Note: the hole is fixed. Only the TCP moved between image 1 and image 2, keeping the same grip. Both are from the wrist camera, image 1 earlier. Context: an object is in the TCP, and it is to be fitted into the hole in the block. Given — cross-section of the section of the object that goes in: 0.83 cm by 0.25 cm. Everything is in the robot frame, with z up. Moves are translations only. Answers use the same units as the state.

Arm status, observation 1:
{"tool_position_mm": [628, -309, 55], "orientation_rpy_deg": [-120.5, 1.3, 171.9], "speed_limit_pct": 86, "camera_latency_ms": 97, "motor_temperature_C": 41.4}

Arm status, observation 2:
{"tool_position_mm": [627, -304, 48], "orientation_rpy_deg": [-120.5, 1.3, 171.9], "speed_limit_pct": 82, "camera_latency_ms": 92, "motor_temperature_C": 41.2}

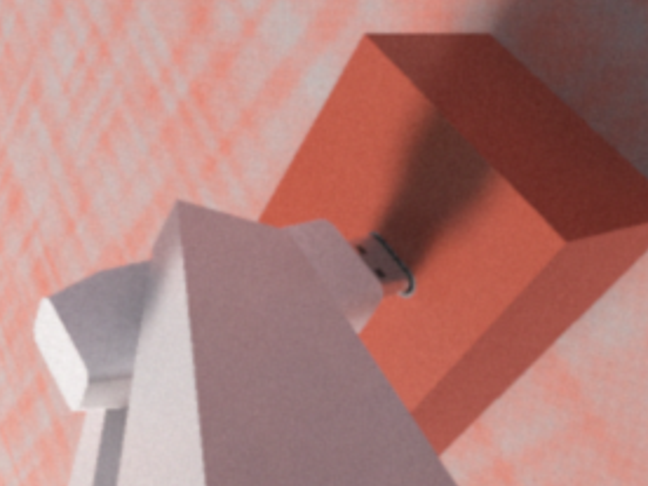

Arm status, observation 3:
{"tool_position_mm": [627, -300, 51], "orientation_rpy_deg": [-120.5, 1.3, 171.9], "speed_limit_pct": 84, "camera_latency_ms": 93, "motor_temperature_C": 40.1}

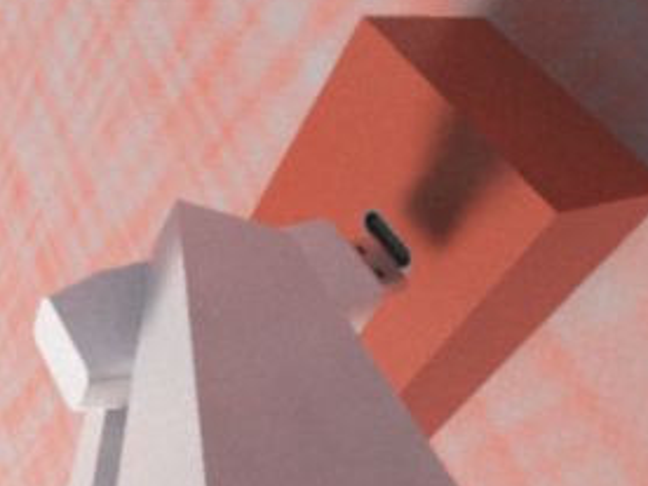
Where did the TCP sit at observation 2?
[627, -304, 48]
